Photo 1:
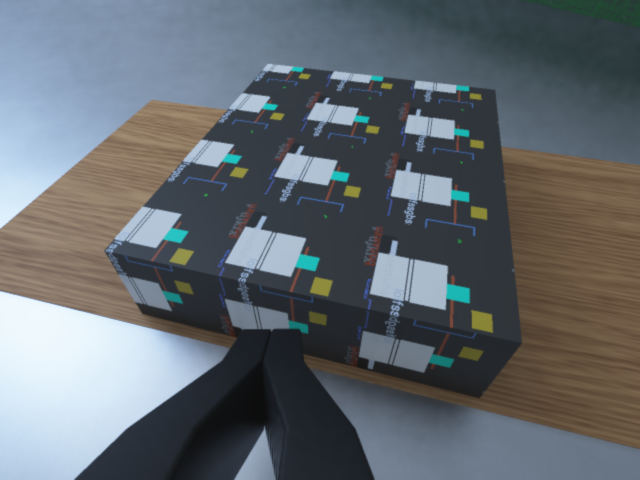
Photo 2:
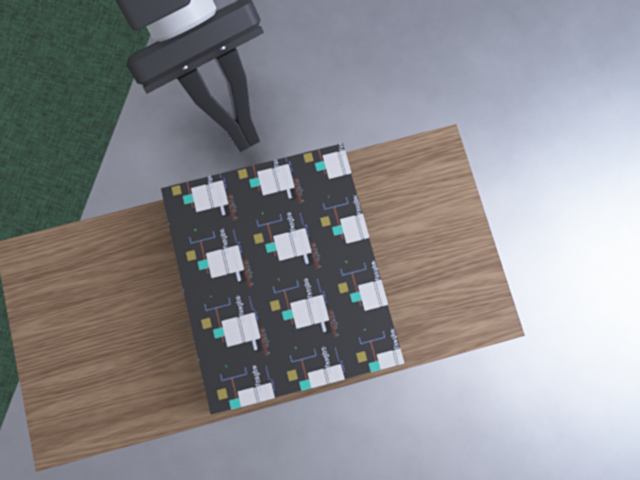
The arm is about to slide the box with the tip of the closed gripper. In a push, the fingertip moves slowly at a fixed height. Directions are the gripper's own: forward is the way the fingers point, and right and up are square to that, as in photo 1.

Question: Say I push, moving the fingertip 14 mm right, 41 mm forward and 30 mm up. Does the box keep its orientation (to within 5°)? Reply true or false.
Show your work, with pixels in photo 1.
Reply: The push goes from [272, 360] to [314, 250].
In photo 1, it goes mostly up.
The center of mass is at [344, 185]. Projected to the push's height, it's at [346, 165].
The push's line passes through the center of mass.
Pushing up, through the center of mass, slides it with almost no turn.
Answer: true

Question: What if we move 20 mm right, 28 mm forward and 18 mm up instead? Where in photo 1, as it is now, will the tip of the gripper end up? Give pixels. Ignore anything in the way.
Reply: [329, 285]

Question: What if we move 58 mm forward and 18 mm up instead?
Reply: [285, 269]

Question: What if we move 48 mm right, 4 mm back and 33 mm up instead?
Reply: [418, 271]
